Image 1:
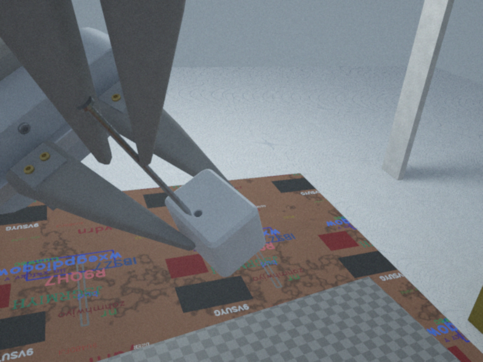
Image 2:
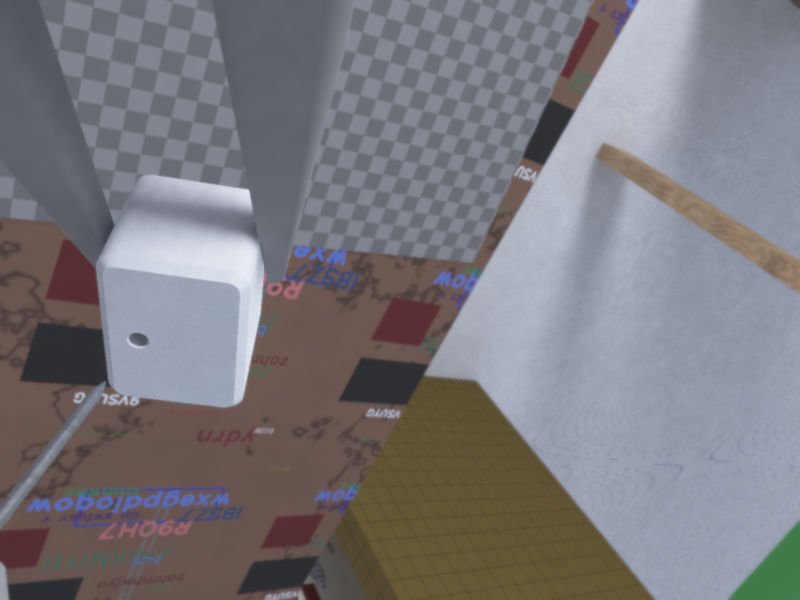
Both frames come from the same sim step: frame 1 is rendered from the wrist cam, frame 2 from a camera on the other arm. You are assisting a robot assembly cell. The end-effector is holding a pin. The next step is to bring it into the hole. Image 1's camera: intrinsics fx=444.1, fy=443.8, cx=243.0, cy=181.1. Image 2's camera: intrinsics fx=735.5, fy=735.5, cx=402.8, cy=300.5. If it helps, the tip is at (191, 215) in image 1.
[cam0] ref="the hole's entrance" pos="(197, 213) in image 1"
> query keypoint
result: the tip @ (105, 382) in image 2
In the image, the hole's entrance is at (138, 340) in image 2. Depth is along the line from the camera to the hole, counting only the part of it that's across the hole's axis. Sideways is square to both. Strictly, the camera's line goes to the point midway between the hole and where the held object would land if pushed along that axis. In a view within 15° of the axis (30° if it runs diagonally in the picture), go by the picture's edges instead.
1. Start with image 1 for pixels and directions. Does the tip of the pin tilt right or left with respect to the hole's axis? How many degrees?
12 degrees right

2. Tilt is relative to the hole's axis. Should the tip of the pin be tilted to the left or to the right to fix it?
The tip should be tilted to the left.

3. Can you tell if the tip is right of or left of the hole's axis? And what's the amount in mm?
2.2 mm left

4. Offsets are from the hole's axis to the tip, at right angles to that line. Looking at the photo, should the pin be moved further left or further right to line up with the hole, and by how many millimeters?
Further right, 2.2 mm

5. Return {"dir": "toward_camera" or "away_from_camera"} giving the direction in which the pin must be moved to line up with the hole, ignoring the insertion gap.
{"dir": "away_from_camera"}

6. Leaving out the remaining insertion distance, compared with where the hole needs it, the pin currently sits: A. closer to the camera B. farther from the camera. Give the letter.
A

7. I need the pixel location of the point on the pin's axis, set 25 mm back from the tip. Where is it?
(151, 173)

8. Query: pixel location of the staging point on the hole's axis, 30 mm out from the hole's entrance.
(172, 154)

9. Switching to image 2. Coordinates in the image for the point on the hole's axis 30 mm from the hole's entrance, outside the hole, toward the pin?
(72, 516)

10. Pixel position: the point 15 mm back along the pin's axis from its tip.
(47, 456)

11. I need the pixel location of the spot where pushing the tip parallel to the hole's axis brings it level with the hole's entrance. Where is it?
(116, 353)

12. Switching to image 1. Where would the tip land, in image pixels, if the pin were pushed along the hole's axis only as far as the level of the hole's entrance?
(196, 225)
